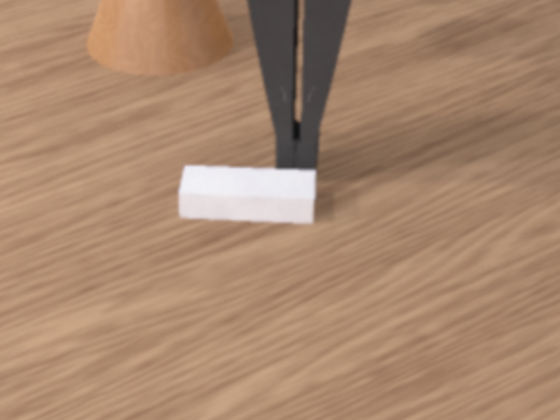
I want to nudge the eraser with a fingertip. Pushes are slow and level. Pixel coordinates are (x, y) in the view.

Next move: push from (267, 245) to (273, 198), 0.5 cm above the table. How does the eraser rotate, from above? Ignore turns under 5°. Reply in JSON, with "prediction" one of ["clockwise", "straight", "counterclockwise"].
{"prediction": "counterclockwise"}
